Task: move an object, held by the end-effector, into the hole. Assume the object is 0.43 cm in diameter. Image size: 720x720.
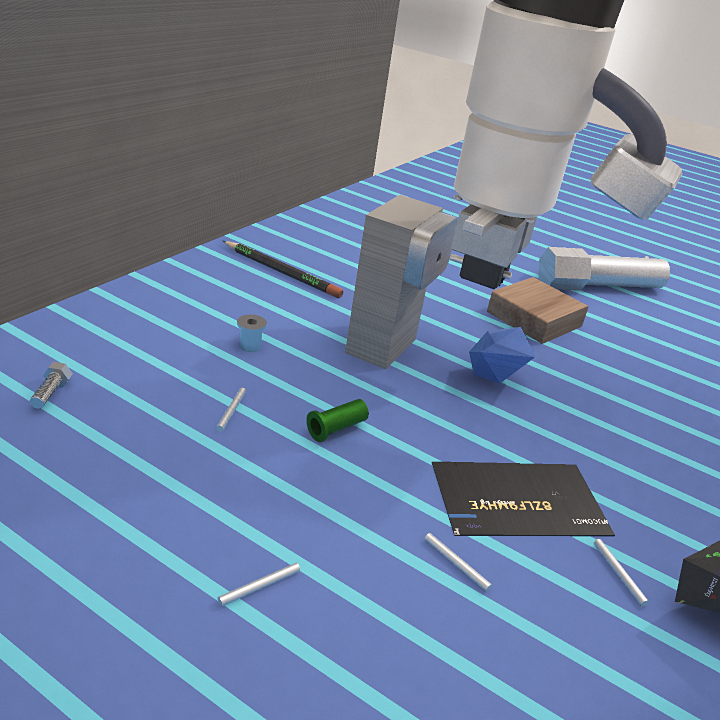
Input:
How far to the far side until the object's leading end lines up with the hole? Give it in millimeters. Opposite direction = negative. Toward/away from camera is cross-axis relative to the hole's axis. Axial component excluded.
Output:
1.5
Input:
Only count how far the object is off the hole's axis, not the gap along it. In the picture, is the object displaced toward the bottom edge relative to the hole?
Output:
No
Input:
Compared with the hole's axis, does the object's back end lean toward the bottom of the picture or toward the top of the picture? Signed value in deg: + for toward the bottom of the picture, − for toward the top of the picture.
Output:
-1
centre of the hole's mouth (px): [439, 257]
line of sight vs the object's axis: 75°
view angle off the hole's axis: 74°
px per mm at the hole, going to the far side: 0.5
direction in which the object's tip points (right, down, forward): [-0.88, -0.34, 0.34]
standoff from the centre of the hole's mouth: 7.7 mm
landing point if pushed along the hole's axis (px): [439, 253]
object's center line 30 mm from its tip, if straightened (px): [497, 272]
